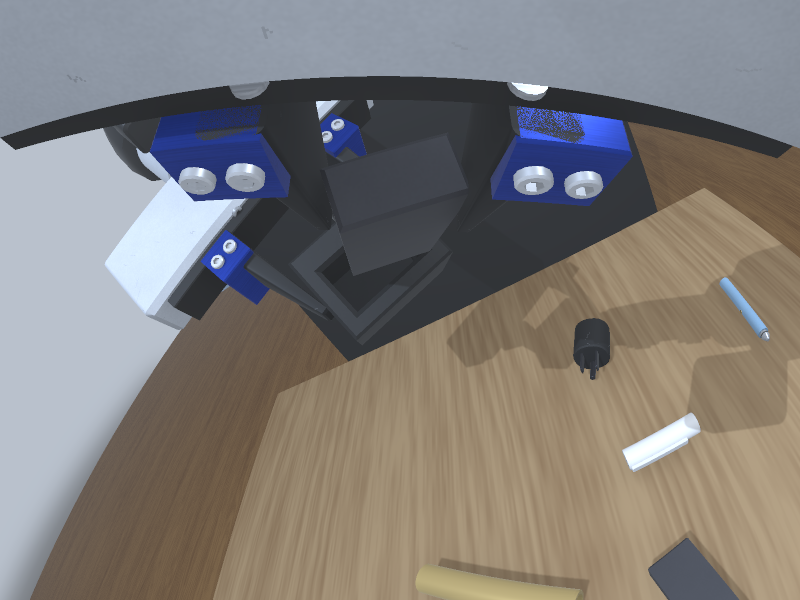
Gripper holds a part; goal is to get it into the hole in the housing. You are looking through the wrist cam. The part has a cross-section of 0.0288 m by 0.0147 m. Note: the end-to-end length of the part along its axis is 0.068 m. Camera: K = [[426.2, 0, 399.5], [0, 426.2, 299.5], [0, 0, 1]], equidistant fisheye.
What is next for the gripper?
Tilt the part's tail end 5 degrees to the far side, pivoting on its tip. Roll it 24 degrees counterclockwise, as seen from its tail end. Move the part 4.8 mm left and 3.8 mm to the near side. Then slide it straight in.
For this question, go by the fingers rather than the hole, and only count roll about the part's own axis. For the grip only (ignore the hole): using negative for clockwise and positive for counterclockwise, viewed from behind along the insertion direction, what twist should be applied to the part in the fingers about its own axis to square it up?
-20°
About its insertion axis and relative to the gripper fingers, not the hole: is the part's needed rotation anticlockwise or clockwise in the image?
clockwise
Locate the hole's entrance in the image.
(373, 260)
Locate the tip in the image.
(385, 244)
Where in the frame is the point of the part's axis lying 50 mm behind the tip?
(392, 203)
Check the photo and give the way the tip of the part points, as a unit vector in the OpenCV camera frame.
[-0.07, 0.07, 1.00]
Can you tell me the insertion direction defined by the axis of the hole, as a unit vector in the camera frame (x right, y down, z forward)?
[-0.03, 0.16, 0.99]
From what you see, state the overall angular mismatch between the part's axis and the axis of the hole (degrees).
5 degrees
